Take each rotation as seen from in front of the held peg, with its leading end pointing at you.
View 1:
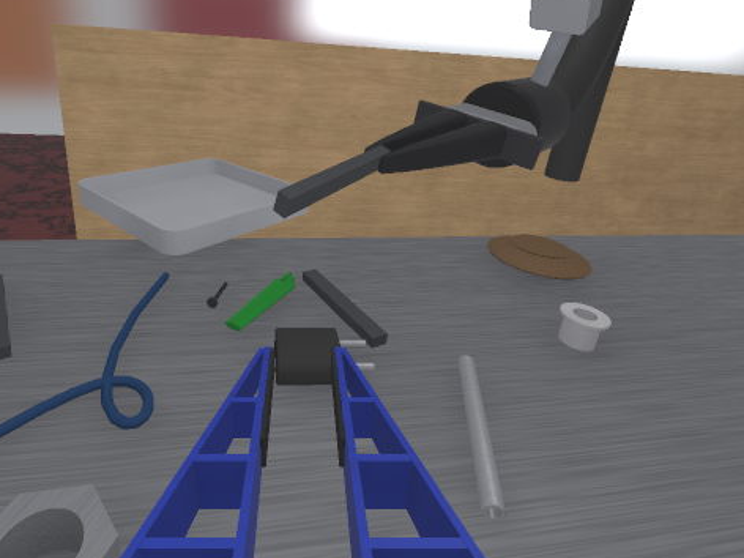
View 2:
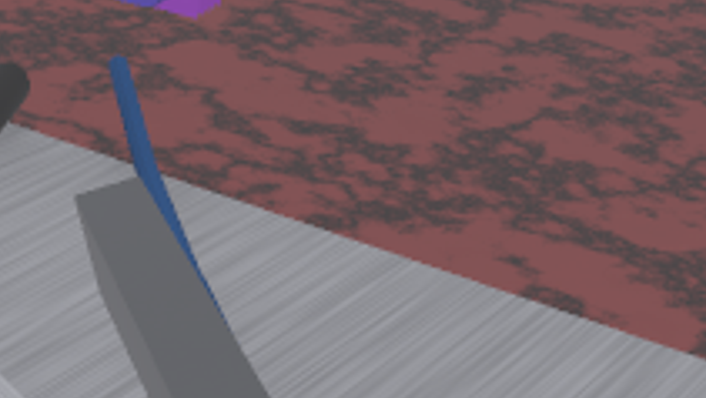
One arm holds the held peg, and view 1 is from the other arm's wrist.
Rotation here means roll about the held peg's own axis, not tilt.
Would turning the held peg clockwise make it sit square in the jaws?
No

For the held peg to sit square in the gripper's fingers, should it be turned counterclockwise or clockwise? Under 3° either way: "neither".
Counterclockwise

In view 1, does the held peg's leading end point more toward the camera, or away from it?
Toward
